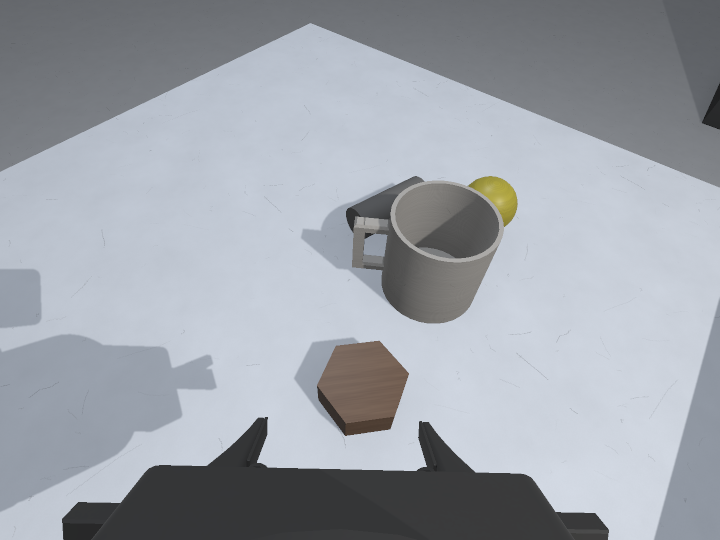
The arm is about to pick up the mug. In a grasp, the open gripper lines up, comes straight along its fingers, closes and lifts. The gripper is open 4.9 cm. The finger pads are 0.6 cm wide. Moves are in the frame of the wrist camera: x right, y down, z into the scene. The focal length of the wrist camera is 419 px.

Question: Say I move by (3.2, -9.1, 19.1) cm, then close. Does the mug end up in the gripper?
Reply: Yes
